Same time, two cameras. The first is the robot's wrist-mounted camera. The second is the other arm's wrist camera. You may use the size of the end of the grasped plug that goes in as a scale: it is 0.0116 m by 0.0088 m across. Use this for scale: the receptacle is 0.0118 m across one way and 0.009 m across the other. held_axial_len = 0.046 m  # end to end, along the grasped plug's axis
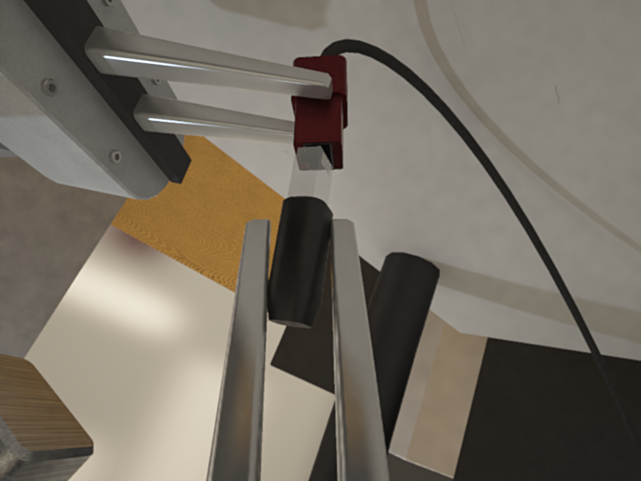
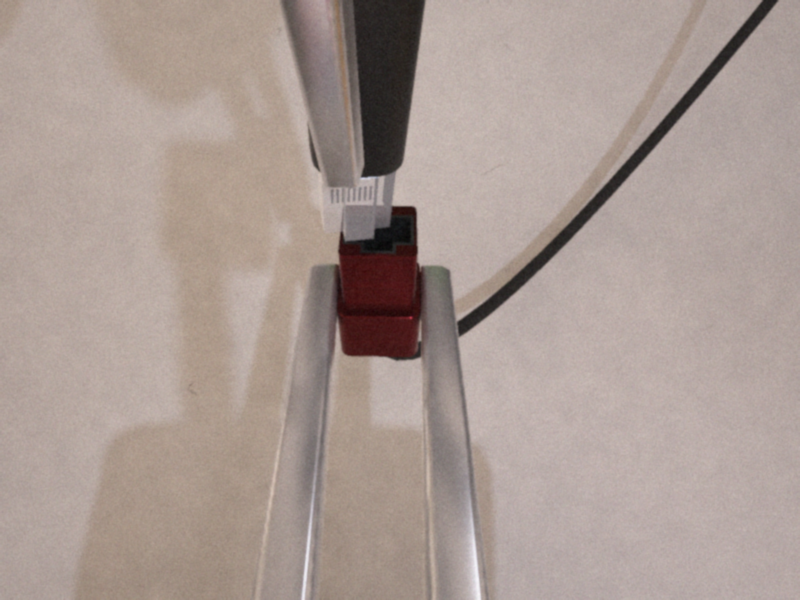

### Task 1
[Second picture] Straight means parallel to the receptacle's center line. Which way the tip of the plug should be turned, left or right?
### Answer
It should be turned to the right.

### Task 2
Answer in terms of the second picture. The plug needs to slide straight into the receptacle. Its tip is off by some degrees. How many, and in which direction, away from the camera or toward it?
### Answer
7 degrees, away from the camera.

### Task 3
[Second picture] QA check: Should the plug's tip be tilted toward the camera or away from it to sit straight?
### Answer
The tip should be tilted 7° toward the camera.

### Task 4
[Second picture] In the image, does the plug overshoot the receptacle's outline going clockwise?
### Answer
No.

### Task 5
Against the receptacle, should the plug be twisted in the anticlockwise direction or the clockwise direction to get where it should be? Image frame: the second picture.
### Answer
clockwise

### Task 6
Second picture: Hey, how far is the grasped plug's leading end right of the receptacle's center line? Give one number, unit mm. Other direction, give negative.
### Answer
-4.4

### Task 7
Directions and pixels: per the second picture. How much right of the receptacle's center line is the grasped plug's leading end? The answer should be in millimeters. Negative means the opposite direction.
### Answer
-4.4

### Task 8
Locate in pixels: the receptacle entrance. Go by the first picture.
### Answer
(319, 156)

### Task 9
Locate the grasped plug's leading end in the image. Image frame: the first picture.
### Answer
(316, 157)

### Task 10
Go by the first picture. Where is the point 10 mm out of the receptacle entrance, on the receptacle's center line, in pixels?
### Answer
(318, 186)

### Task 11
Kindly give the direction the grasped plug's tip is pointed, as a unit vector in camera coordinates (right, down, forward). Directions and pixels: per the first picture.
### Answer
[0.13, -0.94, 0.31]

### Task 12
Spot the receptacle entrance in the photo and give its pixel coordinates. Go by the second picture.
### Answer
(378, 229)

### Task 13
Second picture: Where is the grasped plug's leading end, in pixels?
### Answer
(354, 217)

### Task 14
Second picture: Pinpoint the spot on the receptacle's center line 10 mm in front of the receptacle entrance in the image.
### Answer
(378, 186)

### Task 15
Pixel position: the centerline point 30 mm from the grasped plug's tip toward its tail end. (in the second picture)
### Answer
(359, 63)

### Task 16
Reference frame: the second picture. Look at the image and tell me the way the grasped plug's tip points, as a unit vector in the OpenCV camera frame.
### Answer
[-0.10, 0.53, 0.84]

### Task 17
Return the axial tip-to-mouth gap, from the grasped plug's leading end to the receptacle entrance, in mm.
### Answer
3.3 mm

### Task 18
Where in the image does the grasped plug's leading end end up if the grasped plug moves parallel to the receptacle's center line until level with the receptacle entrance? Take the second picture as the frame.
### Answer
(355, 230)

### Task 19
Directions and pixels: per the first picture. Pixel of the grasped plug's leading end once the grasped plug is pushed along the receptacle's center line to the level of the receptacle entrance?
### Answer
(316, 147)

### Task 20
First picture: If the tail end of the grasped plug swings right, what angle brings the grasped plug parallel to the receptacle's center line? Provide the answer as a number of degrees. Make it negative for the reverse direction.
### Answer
6
